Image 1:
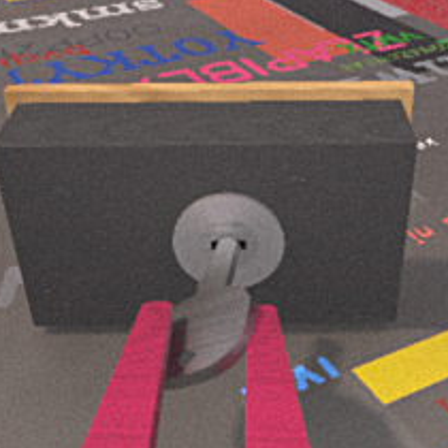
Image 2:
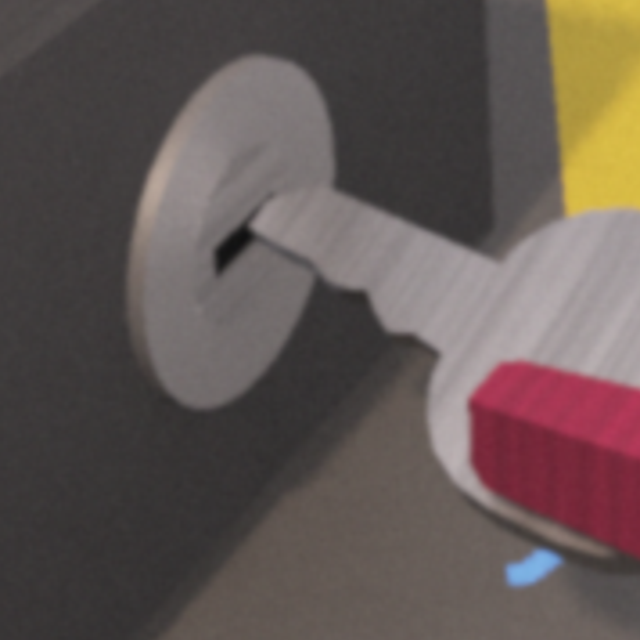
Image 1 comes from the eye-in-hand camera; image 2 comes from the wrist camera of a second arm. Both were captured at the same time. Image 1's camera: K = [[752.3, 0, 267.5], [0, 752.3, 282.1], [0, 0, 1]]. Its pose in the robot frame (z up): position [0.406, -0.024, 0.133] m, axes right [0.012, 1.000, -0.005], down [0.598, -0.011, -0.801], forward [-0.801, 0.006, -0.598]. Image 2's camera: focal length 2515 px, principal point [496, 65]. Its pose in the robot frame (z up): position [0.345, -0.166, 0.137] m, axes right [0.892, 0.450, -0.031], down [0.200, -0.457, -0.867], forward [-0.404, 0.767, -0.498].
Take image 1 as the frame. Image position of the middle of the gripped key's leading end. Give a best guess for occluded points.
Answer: [226, 242]

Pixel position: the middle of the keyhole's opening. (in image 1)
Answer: [228, 244]

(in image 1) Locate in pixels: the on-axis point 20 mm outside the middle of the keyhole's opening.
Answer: [226, 294]

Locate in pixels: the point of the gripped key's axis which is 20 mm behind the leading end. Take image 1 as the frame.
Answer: [210, 297]

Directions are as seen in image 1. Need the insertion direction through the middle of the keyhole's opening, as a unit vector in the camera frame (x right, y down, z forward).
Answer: [-0.01, -0.60, 0.80]

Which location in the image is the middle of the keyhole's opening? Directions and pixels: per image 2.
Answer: [244, 234]

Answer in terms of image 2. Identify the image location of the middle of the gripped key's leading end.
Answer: [262, 220]

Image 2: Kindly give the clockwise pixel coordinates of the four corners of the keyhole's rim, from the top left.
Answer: [212, 249], [272, 191], [275, 220], [215, 279]

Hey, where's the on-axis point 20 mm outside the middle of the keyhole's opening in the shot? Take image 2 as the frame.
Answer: [475, 296]

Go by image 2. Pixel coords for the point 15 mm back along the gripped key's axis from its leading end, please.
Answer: [420, 293]

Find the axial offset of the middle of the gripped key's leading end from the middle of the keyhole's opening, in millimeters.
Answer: 2

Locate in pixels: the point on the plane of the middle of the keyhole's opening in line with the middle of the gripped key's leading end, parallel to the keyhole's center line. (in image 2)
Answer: [238, 214]

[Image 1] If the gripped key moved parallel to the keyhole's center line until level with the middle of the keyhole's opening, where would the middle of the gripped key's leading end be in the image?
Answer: [226, 237]

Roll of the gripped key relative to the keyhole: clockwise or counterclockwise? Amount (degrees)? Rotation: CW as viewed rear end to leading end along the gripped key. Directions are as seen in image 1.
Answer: 27.5 degrees counterclockwise

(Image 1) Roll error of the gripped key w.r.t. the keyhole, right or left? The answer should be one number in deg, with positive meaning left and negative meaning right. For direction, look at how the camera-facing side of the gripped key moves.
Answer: 27.5

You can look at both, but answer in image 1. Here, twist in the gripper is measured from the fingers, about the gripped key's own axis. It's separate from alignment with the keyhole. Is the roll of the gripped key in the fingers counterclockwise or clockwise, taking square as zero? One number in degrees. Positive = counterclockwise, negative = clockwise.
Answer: 30.8

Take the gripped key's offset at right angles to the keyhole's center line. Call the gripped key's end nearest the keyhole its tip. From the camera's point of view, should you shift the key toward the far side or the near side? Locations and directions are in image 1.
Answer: The far side

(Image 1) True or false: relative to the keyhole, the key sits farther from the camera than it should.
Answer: False

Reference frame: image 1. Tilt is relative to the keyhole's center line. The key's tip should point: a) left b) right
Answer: a

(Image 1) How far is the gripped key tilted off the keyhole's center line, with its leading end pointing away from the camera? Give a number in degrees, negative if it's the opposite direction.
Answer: -4.7

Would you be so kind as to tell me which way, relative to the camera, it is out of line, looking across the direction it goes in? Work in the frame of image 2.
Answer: Toward the camera

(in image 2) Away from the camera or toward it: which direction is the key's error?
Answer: Toward the camera.
